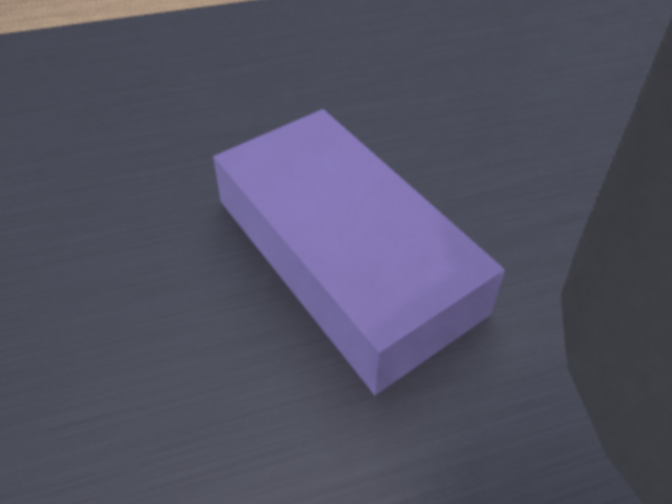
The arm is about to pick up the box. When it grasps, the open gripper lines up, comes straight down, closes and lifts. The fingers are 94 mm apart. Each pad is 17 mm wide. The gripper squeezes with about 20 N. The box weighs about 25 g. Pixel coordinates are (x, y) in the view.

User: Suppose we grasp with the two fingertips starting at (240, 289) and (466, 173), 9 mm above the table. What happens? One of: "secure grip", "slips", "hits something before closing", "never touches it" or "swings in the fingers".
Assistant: secure grip
